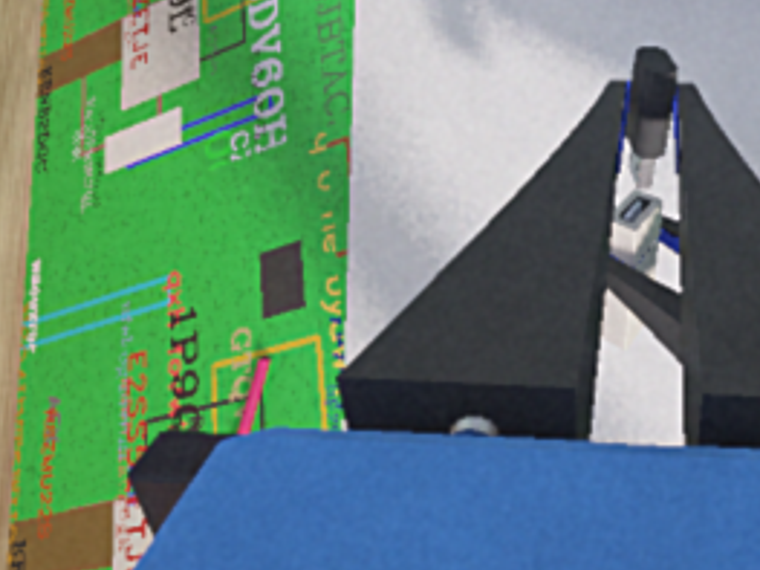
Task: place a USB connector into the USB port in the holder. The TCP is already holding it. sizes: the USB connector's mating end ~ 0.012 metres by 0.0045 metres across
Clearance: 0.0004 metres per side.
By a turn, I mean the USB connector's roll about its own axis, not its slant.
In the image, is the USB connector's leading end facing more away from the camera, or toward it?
Away
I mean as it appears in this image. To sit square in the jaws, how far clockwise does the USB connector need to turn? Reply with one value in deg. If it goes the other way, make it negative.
17
